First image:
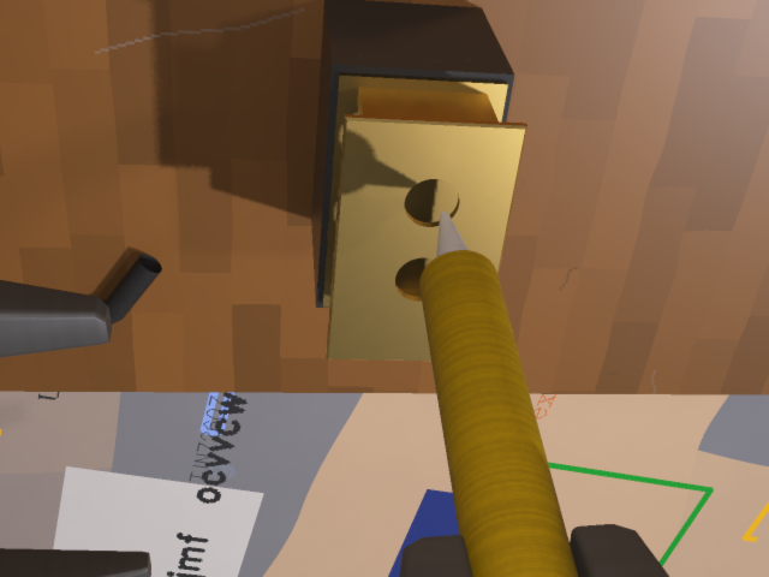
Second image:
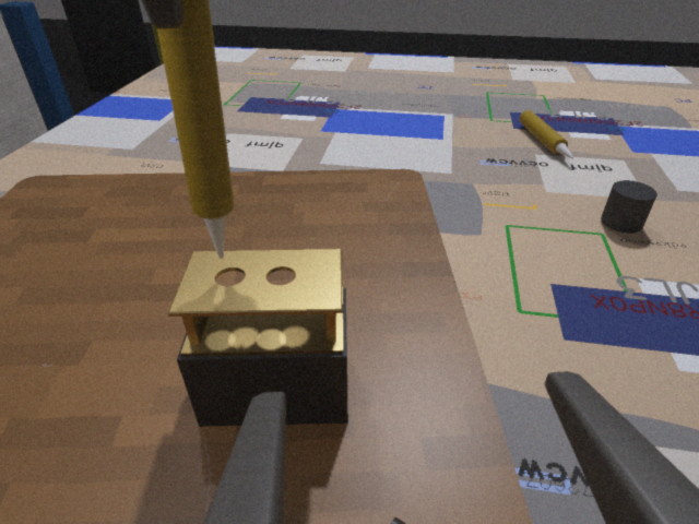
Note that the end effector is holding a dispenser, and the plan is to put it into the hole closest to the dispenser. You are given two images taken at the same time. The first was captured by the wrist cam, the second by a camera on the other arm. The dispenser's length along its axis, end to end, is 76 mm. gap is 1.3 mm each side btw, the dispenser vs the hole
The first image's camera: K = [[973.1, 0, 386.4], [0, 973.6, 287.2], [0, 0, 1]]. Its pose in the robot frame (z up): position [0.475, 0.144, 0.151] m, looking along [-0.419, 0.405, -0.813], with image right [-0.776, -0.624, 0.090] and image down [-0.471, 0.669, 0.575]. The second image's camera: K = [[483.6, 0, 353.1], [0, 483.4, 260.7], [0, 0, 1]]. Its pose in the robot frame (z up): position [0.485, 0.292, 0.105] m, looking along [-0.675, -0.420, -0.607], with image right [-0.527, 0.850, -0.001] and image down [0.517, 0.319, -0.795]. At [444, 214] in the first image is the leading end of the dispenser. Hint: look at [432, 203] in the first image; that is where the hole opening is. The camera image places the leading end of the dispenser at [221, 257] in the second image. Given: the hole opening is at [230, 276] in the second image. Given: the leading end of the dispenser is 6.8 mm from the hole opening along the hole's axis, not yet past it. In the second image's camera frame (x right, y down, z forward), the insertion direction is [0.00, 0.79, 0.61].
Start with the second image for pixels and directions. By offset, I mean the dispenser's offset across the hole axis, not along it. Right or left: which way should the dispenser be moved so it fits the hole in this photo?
right
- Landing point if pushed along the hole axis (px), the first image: [438, 194]
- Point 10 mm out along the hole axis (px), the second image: [225, 250]
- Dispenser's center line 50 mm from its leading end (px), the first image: [492, 438]
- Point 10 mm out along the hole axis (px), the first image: [439, 234]
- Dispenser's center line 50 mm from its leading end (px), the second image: [195, 94]
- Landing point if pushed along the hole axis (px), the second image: [224, 274]
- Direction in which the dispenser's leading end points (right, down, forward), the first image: [-0.07, -0.61, 0.79]
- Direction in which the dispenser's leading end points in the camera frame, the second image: [-0.04, 0.79, 0.62]
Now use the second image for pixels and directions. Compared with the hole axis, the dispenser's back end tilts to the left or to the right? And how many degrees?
Right, 2°
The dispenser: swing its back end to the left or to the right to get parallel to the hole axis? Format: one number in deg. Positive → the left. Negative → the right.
2
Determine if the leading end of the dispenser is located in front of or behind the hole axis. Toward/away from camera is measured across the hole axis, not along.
Behind
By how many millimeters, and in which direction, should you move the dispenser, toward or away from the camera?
1.4 mm toward the camera
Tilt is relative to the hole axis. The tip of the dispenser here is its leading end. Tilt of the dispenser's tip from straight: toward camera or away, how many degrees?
Away, 2°
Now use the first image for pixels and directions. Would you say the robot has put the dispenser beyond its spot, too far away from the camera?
No
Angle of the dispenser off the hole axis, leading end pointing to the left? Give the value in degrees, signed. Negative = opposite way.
-2
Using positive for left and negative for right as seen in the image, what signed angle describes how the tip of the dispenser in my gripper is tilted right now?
-2°
